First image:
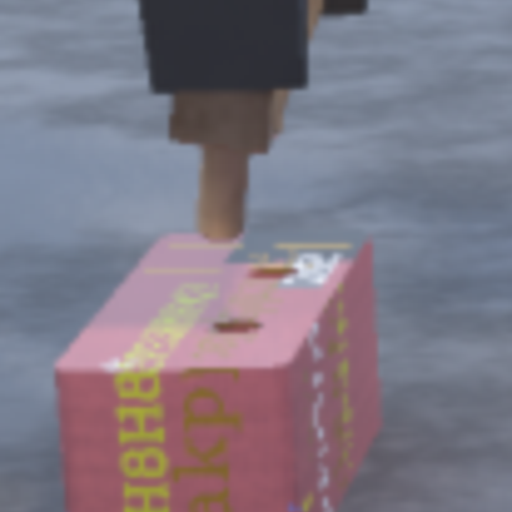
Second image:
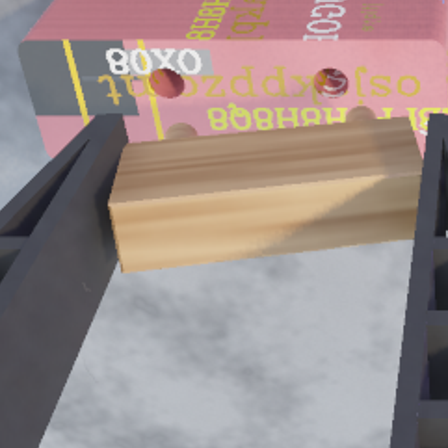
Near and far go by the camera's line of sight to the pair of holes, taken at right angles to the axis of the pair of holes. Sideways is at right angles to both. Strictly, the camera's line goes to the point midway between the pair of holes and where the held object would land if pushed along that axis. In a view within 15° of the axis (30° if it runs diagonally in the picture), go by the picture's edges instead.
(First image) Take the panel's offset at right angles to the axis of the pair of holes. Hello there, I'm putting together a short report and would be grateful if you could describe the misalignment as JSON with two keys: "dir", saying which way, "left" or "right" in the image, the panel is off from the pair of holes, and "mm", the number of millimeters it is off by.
{"dir": "left", "mm": 1}

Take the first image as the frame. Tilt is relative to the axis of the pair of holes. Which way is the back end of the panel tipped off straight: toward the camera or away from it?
The back end is tipped toward the camera.

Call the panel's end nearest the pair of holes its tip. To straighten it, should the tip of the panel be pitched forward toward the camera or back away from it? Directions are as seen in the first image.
The tip should be pitched forward toward the camera.

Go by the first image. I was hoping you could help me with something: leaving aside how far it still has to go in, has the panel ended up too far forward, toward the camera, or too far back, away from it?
forward

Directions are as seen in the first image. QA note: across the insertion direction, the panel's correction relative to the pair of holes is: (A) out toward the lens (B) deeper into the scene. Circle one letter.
B

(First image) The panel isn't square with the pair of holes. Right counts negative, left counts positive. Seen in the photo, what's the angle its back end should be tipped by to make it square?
7°

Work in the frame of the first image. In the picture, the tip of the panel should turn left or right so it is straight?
right

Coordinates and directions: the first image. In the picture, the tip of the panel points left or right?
left
